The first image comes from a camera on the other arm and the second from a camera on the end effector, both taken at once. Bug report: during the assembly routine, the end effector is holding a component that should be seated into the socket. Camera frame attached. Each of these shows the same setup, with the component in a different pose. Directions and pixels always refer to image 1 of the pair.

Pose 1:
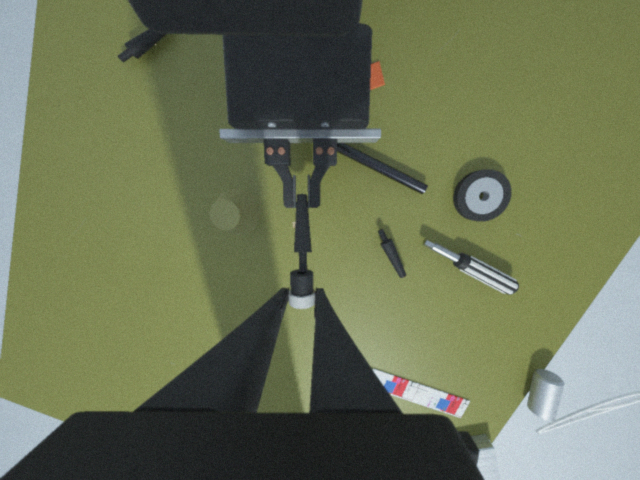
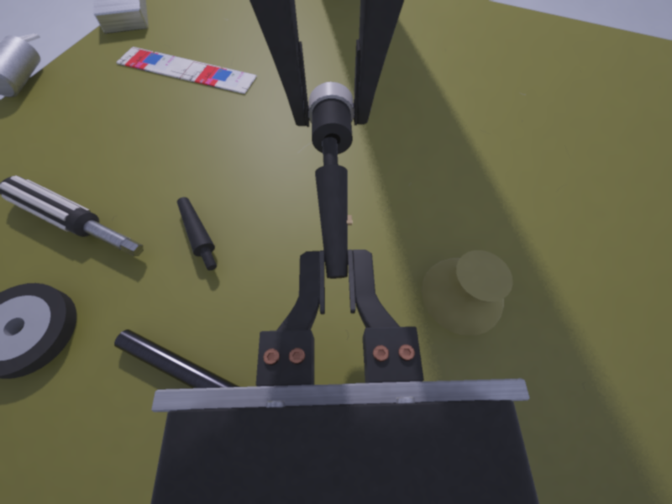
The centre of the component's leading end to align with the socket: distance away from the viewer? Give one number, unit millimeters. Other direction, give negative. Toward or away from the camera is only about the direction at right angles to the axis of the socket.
0.4
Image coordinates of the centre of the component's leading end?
[303, 271]
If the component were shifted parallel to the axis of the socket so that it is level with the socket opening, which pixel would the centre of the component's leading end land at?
[303, 272]

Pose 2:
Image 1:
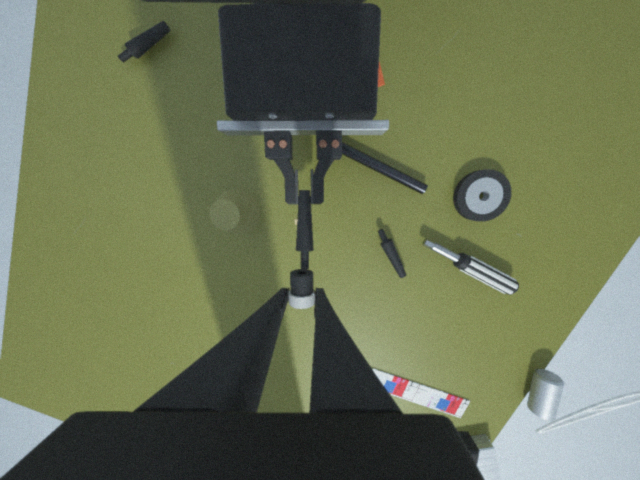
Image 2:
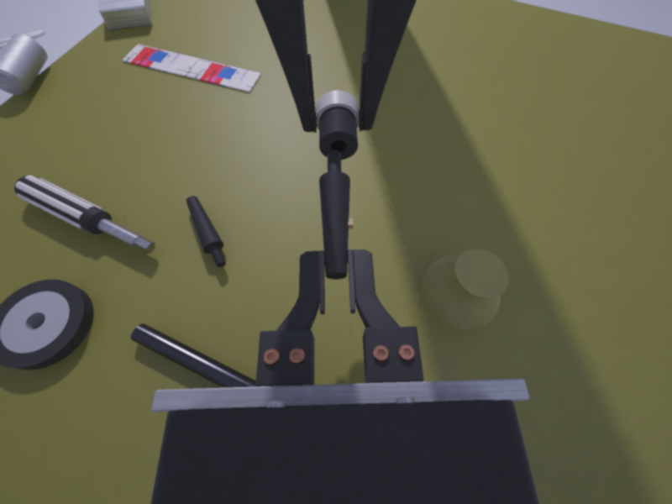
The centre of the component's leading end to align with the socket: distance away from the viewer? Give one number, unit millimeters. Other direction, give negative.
-2.4
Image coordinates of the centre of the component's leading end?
[304, 268]
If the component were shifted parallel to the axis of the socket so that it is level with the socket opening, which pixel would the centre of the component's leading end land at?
[304, 271]

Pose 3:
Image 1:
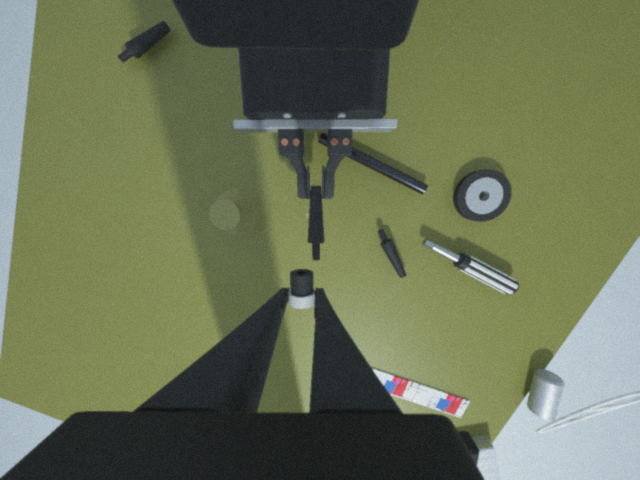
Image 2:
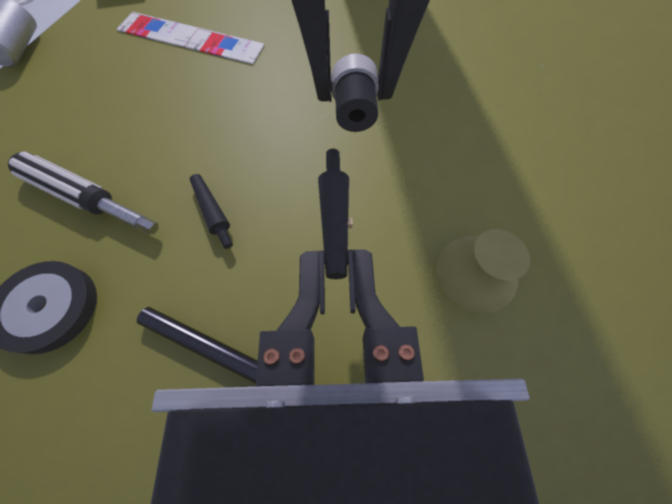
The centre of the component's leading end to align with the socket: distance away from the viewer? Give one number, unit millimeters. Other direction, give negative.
-14.1
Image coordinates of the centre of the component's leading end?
[316, 259]
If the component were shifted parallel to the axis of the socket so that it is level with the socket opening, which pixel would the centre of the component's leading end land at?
[316, 266]

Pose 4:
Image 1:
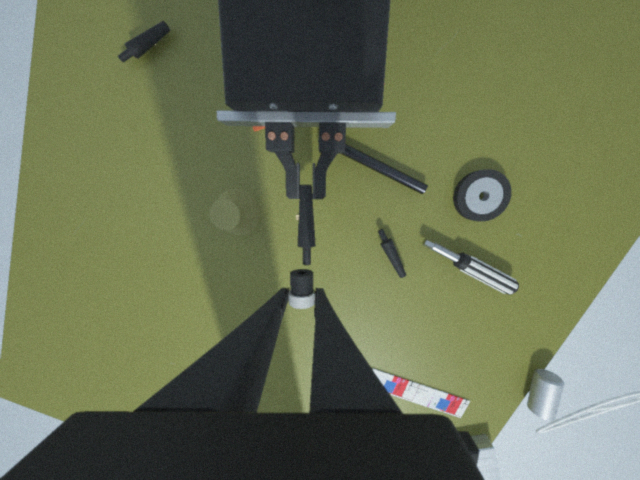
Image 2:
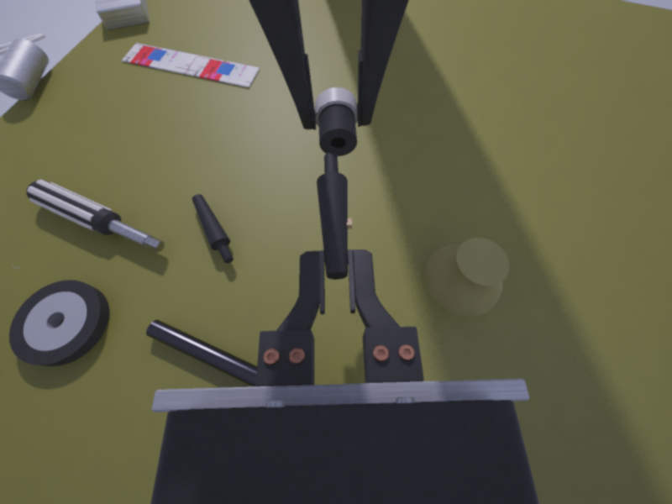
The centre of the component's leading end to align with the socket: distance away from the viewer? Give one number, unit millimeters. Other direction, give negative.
-1.2
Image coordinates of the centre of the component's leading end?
[306, 264]
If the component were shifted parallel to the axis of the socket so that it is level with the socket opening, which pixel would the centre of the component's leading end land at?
[306, 272]

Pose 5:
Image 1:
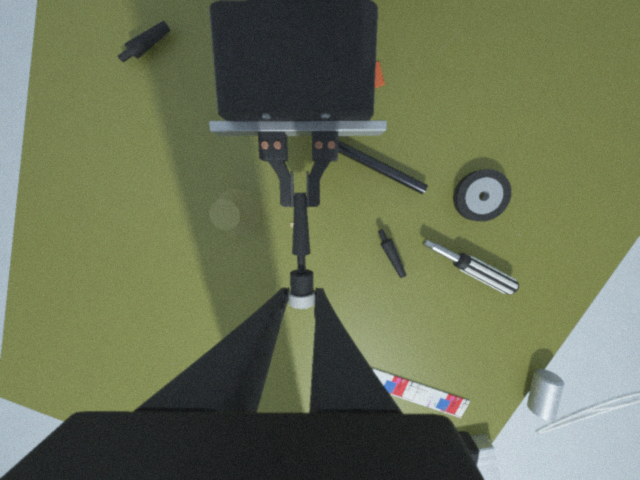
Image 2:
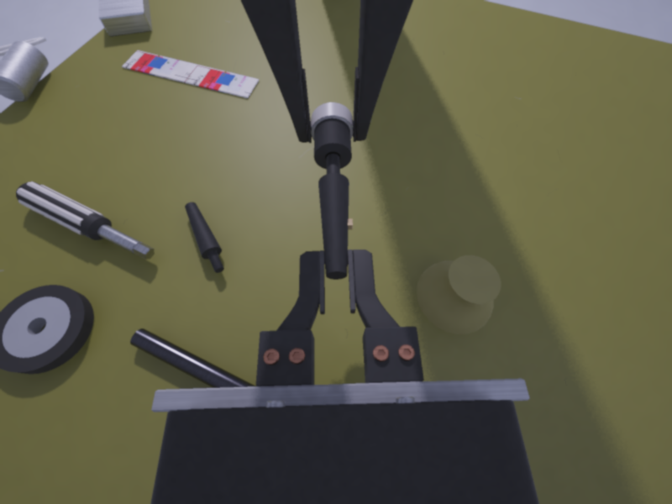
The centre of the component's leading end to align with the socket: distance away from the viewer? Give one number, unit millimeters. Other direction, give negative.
0.0
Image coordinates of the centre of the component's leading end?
[301, 271]
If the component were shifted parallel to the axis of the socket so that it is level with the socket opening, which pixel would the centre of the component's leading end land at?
[301, 272]

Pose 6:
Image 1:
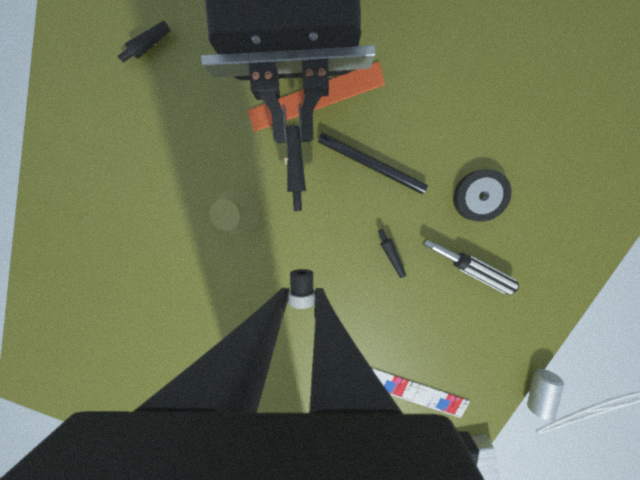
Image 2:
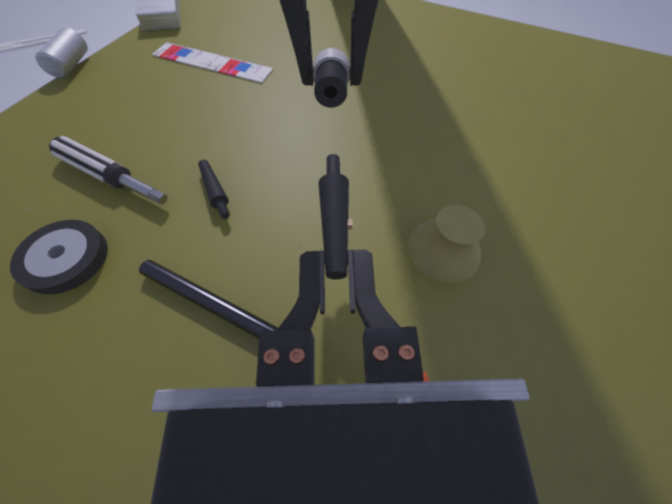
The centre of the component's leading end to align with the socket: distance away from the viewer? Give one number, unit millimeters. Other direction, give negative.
-3.5
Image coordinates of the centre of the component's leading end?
[297, 211]
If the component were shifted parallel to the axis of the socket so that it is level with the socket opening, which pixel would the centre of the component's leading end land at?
[299, 271]
